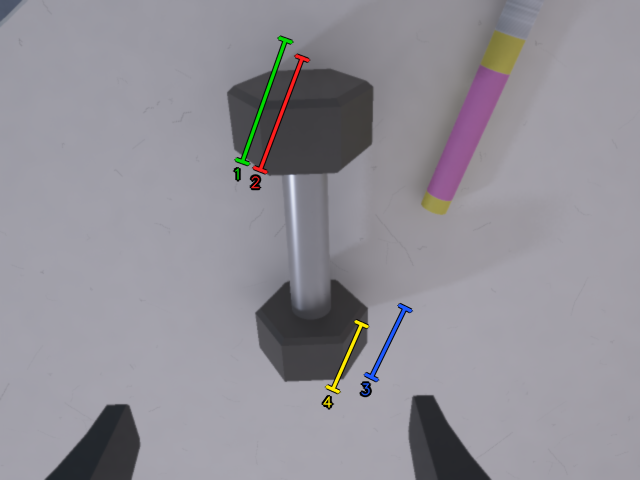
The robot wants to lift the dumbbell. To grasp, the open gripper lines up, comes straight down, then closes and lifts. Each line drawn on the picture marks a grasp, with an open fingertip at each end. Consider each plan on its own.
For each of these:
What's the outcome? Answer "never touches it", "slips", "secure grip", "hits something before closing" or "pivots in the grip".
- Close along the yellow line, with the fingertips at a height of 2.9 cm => hits something before closing
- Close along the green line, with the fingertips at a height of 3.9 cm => slips
